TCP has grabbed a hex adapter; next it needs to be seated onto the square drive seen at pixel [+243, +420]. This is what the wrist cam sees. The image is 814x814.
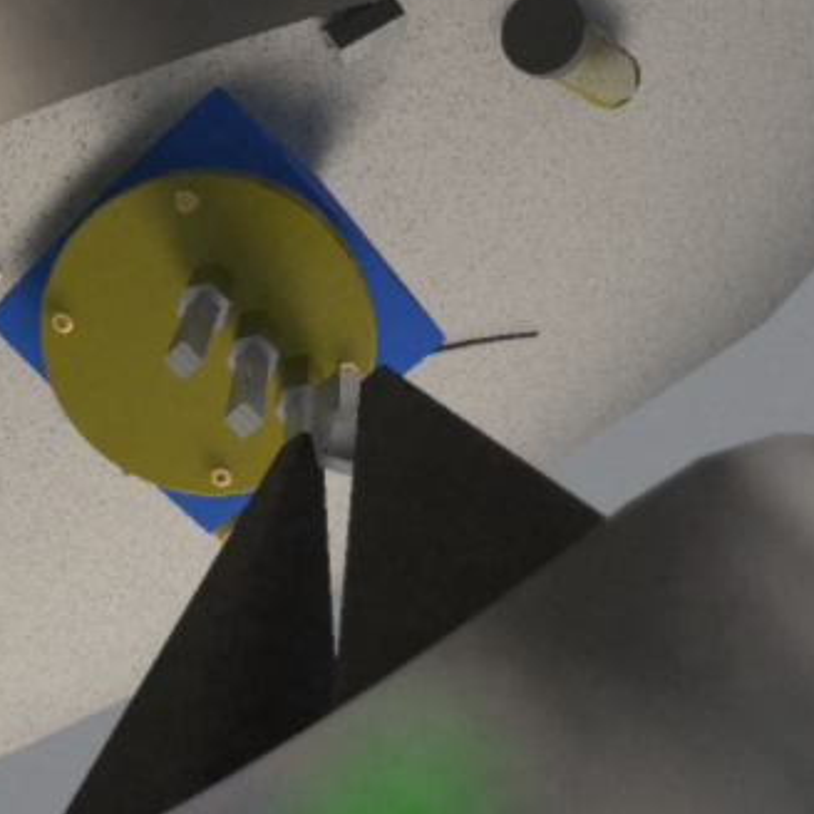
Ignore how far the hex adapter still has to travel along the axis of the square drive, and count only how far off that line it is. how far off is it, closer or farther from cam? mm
closer, 8.2 mm

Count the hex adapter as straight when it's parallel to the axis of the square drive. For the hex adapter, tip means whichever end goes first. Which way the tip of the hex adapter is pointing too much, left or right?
It points too much to the right.

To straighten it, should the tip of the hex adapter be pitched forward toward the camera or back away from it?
The tip should be pitched forward toward the camera.

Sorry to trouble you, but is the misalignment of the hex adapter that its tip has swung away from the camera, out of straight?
Yes

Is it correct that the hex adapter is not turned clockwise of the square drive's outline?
Yes

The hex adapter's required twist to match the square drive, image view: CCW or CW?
CW

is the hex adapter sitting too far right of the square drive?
yes
